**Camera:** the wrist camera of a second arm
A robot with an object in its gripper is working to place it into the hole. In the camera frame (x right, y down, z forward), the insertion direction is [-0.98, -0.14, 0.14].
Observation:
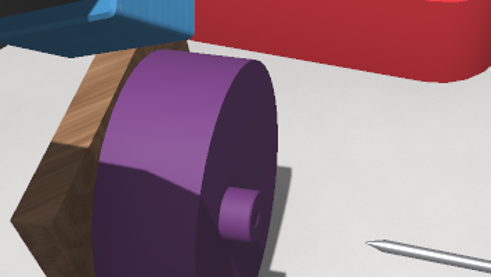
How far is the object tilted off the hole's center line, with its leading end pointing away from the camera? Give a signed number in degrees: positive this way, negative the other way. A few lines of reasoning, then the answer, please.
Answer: If it were straight, the object would be seen about 85° from end-on
It's seen about 95° from end-on
Its back end leans 95 - 85 = 10° farther from the camera, so its leading end points closer to the camera
=> -10
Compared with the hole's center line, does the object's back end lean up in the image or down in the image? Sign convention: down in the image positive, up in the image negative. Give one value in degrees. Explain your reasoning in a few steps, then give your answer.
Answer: Leading end at (365, 242)
30 mm back along its center line: (476, 264)
If it were straight, that would be at (480, 259)
The difference has a component of 5.8 px down in the image
At about 3.85 px/mm, that's 5.8 / 3.85 = 1.5 mm
Its back end leans asin(1.5 / 30) = 3° that way, so its leading end points up in the image
=> 3
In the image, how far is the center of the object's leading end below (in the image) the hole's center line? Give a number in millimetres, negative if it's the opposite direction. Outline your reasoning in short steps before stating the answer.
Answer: Leading end at (365, 242), hole at (256, 218)
Gap along the axis ≈ 29.1 mm
Pushed straight in, it lands at (258, 226)
Its miss has a component of 8.1 px down in the image
Scale that way ≈ 3.77 px/mm
Offset = 8.1 / 3.77 = 2.1 mm
=> 2.1
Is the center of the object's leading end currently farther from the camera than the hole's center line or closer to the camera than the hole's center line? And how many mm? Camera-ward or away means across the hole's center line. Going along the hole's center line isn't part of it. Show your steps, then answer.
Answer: Leading end at (365, 242), hole at (256, 218)
Gap along the axis ≈ 29.1 mm
Pushed straight in, it lands at (258, 226)
Its miss has a component of 2.7 px farther from the camera
Scale that way ≈ 0.88 px/mm
Offset = 2.7 / 0.88 = 3.1 mm
=> farther, 3.1 mm
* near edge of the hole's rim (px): (255, 217)
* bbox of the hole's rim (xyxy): [254, 211, 258, 225]
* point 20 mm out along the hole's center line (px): (331, 228)
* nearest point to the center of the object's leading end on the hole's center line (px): (365, 233)
